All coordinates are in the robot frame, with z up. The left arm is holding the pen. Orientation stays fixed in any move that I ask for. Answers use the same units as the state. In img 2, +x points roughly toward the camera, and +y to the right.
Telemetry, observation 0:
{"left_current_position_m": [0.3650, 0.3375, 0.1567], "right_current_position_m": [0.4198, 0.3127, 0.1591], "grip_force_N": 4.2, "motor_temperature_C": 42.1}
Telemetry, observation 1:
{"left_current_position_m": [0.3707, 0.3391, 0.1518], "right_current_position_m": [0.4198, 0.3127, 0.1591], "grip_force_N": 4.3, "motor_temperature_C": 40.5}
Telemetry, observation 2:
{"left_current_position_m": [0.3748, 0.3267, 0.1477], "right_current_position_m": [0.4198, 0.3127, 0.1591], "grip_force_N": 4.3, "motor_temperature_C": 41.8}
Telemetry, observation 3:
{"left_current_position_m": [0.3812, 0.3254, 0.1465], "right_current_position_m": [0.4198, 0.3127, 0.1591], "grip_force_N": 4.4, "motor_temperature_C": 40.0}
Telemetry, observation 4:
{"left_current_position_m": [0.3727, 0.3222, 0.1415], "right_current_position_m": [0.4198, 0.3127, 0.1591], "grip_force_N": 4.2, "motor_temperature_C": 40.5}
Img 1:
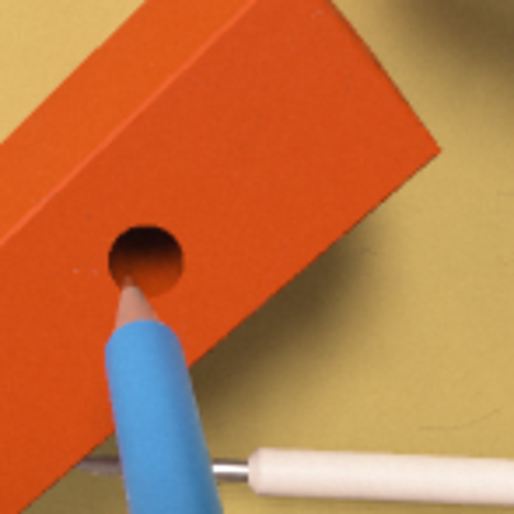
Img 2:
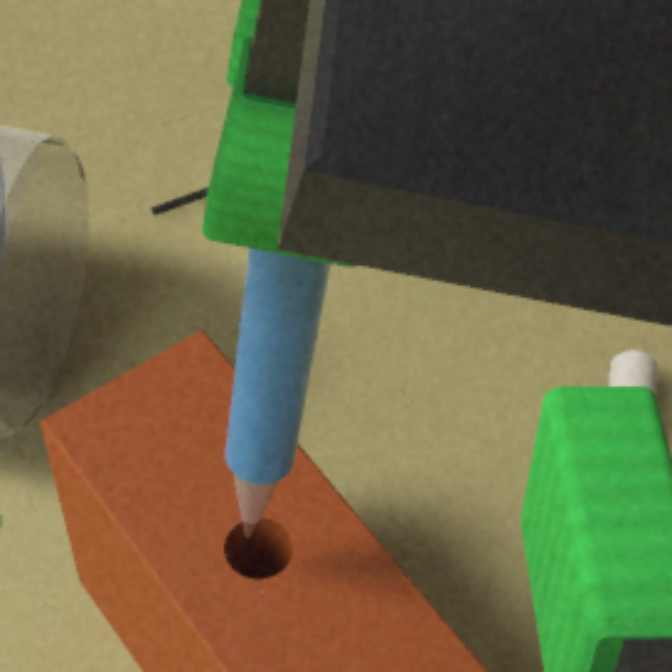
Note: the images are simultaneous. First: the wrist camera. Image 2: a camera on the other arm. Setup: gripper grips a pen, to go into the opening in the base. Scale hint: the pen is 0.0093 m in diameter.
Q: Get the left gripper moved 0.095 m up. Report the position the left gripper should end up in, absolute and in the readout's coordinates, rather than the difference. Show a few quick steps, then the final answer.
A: Now at [0.3727, 0.3222, 0.1415]
Move by [0.0000, 0.0000, 0.0950]
x: 0.3727 + 0.0000 = 0.3727
y: 0.3222 + 0.0000 = 0.3222
z: 0.1415 + 0.0950 = 0.2365
So: [0.3727, 0.3222, 0.2365]
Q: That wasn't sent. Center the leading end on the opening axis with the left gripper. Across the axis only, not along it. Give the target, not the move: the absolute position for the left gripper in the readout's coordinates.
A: [0.3705, 0.3239, 0.1415]
